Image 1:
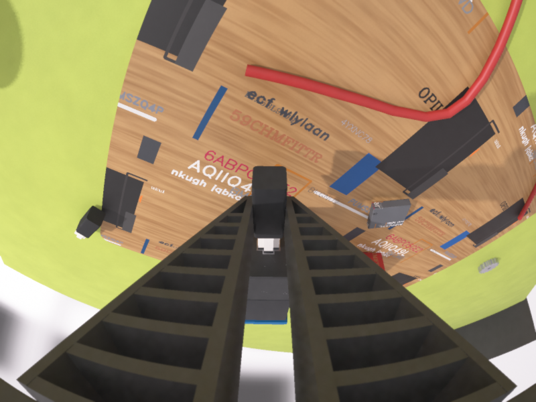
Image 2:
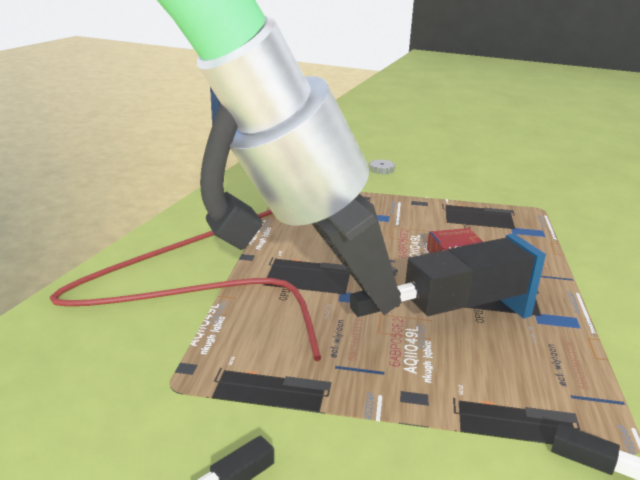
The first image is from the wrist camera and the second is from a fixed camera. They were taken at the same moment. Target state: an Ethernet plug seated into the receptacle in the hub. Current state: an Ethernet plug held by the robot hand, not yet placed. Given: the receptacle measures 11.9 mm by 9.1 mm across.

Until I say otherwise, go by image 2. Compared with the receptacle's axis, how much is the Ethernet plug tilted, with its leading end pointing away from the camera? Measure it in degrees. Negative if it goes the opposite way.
-1
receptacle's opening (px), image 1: (268, 244)
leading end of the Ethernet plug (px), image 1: (268, 242)
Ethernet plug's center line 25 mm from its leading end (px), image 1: (269, 215)
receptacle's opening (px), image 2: (414, 289)
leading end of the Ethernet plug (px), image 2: (412, 290)
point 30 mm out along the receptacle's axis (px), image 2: (380, 297)
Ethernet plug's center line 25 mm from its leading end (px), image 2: (384, 297)
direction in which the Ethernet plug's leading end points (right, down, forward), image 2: [0.92, -0.20, 0.35]
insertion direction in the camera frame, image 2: [0.92, -0.16, 0.37]
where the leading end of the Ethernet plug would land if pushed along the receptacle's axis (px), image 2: (414, 289)
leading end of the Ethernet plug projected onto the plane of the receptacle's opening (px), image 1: (268, 244)
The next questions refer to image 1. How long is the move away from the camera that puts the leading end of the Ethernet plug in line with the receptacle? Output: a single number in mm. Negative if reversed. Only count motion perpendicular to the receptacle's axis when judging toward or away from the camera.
0
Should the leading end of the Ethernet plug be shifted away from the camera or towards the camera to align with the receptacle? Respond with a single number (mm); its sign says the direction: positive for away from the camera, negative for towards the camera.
0
